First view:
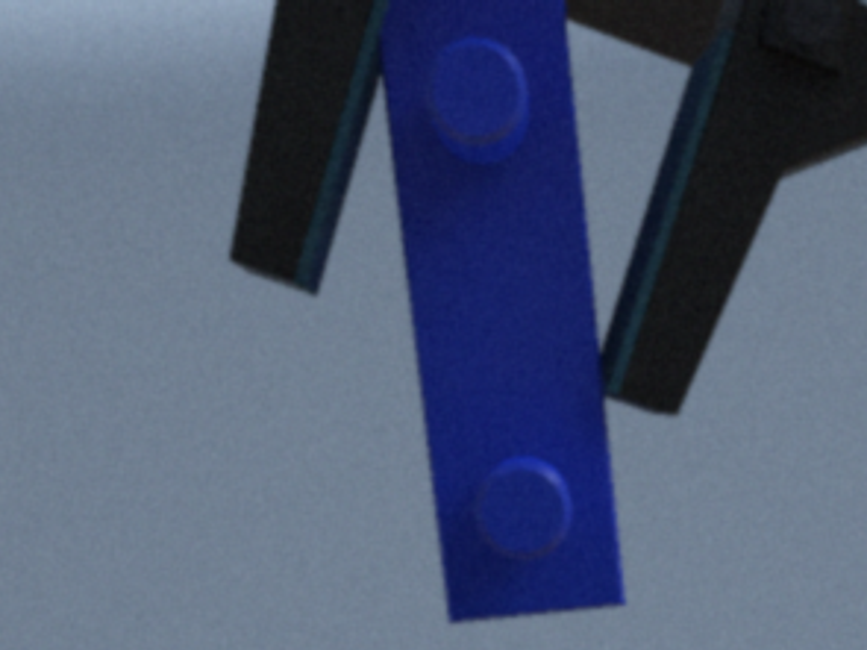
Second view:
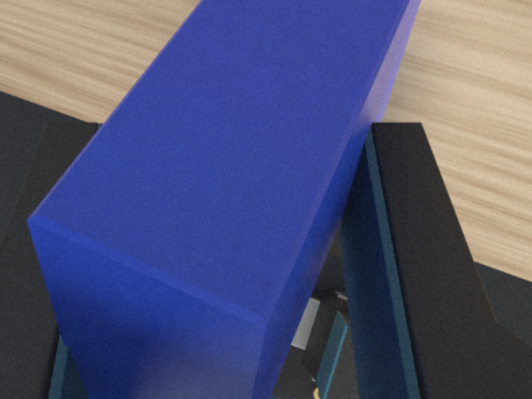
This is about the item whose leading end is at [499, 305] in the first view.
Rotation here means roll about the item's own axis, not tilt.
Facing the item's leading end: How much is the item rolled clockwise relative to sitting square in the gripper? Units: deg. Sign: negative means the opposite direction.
-24

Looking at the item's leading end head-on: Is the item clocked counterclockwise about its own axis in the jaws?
yes

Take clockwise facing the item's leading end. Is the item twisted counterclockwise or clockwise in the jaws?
counterclockwise
